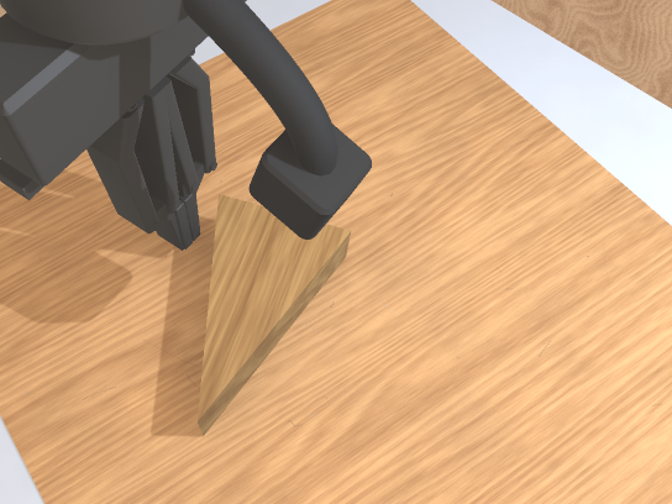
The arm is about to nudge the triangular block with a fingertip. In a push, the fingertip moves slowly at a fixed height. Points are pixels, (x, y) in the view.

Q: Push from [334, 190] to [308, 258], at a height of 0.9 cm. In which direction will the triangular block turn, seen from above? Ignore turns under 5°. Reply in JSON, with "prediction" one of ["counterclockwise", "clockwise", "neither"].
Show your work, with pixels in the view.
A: In the view, it goes mostly down.
The center of mass is at [258, 287].
The push's line passes right of the center of mass.
Pushing down, right of the center of mass, turns it clockwise.
Answer: {"prediction": "clockwise"}
